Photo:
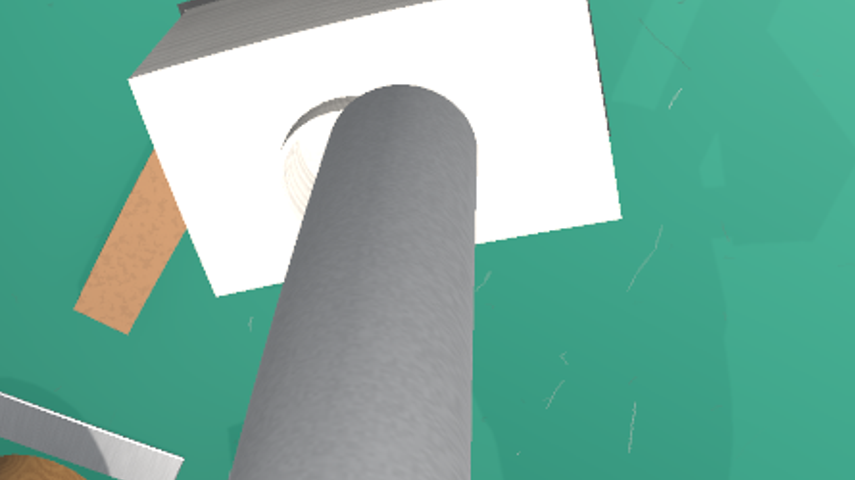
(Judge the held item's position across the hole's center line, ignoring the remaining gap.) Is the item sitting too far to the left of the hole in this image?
No
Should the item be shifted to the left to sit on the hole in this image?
Yes
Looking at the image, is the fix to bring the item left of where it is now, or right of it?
The fix is to bring it left.
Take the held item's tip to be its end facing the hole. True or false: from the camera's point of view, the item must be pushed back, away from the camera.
True
